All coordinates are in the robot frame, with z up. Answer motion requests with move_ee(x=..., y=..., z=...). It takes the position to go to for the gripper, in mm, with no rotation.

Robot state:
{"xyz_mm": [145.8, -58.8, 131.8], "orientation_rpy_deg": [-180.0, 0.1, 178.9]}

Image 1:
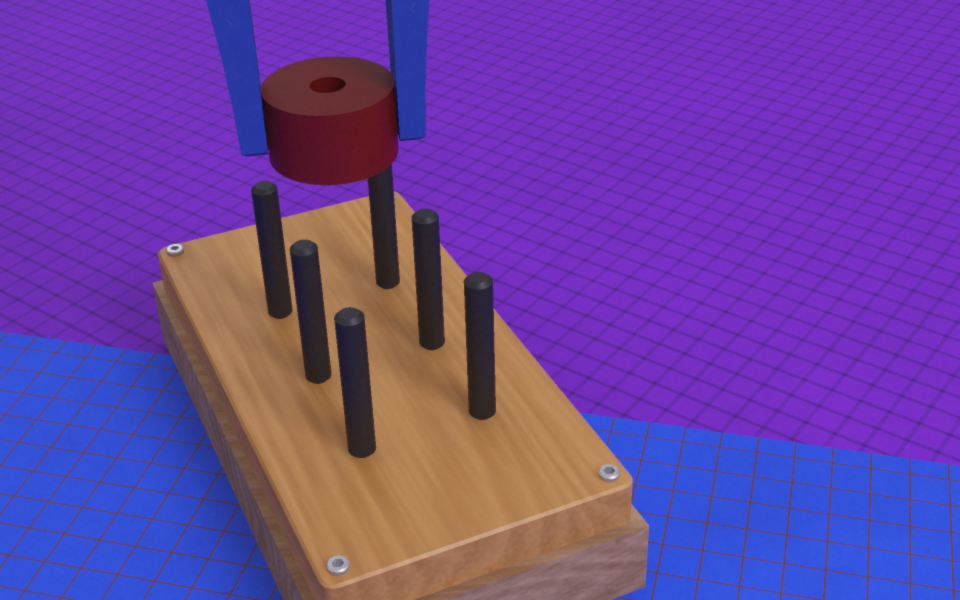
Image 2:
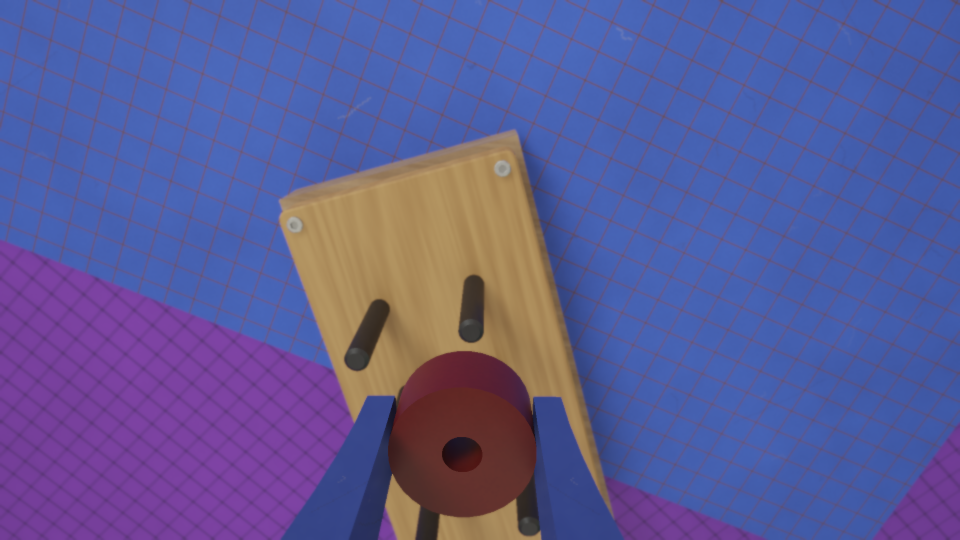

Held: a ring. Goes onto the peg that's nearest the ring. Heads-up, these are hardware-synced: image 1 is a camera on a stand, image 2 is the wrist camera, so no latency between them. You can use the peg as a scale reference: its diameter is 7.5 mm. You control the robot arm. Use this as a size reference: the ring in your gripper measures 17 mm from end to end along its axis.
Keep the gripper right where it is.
move_ee(x=145.8, y=-58.8, z=131.8)
